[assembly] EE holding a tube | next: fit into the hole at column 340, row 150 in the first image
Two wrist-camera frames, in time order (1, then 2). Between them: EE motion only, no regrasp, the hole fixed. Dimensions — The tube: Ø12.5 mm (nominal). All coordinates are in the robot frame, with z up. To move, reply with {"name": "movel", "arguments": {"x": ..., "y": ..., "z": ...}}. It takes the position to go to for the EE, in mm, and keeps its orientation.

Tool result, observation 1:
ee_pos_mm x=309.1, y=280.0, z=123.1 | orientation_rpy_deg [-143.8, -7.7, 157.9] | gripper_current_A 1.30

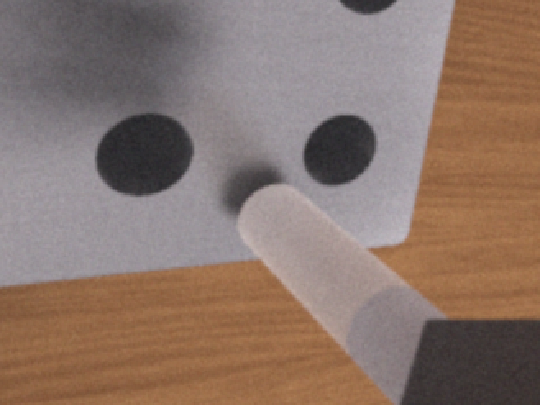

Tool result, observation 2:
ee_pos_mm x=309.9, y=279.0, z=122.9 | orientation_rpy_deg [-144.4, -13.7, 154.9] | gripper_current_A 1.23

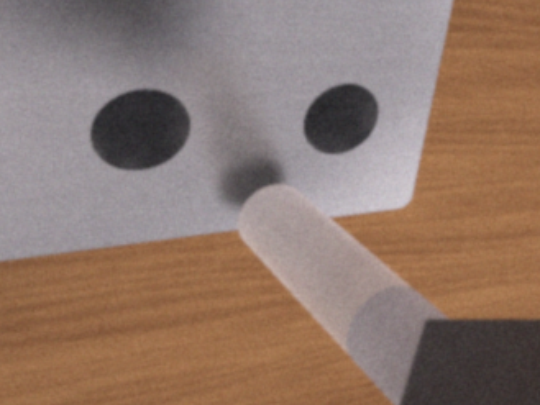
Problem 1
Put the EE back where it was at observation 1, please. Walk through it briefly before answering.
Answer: Now at x=309.9, y=279.0, z=122.9
Move by x=-0.8, y=1.0, z=0.2
x: 309.9 - 0.8 = 309.1
y: 279.0 + 1.0 = 280.0
z: 122.9 + 0.2 = 123.1
Answer: {"name": "movel", "arguments": {"x": 309.1, "y": 280.0, "z": 123.1}}

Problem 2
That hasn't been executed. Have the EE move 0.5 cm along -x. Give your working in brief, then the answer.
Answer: Now at x=309.9, y=279.0, z=122.9
Move by x=-5.0, y=0.0, z=0.0
x: 309.9 - 5.0 = 304.9
y: 279.0 + 0.0 = 279.0
z: 122.9 + 0.0 = 122.9
Answer: {"name": "movel", "arguments": {"x": 304.9, "y": 279.0, "z": 122.9}}
